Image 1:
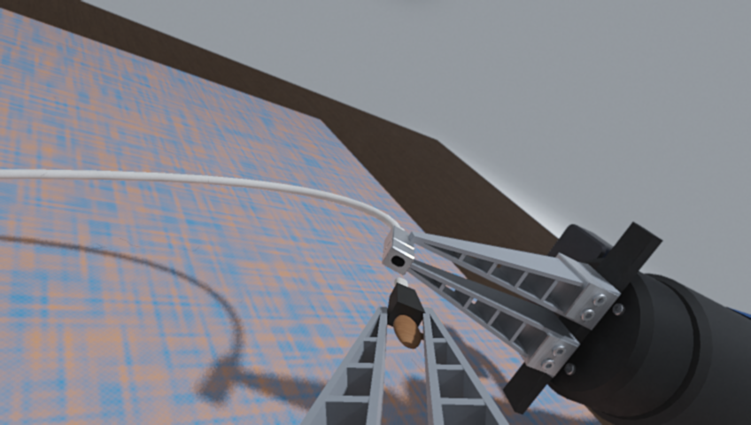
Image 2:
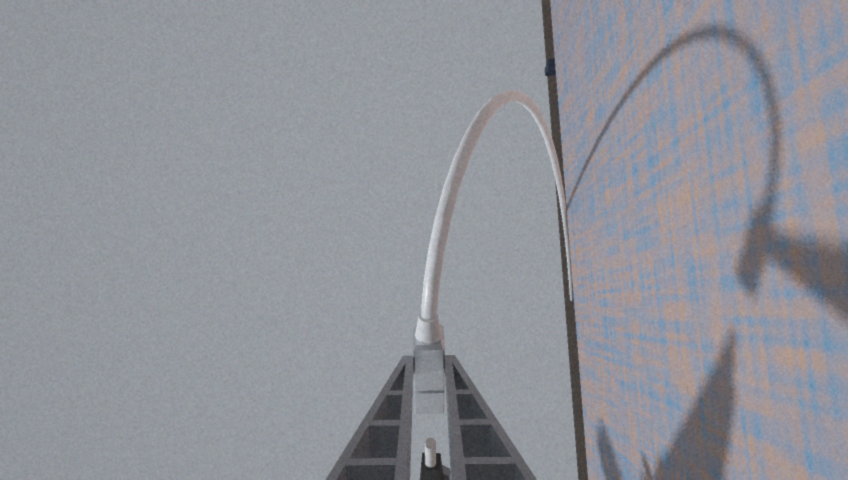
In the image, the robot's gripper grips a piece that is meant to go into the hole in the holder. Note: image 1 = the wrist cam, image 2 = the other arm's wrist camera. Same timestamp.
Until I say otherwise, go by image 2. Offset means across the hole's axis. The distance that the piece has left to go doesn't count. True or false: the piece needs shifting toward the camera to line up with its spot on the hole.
False
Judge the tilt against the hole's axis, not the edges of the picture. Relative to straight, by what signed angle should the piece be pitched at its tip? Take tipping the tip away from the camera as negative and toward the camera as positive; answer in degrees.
+5°
